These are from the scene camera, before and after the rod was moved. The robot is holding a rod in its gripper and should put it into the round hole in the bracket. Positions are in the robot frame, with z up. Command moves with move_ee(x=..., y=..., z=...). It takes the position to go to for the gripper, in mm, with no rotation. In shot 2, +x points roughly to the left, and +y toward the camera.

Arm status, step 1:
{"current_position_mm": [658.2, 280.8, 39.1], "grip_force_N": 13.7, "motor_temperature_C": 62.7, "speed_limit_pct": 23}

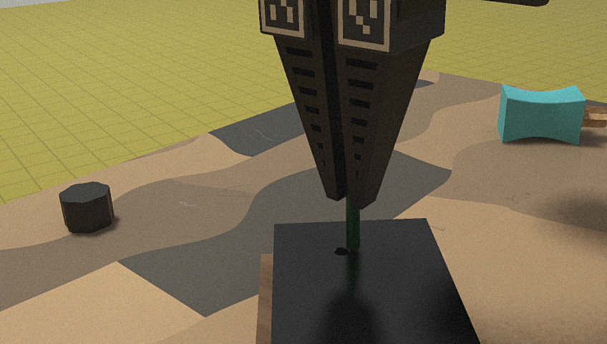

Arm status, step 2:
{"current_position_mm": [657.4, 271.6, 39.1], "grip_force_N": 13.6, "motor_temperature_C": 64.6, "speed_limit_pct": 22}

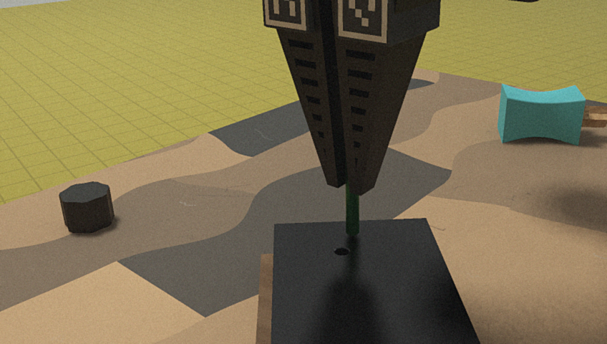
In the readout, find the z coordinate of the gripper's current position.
39.1 mm

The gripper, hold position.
move_ee(x=657.4, y=271.6, z=39.1)
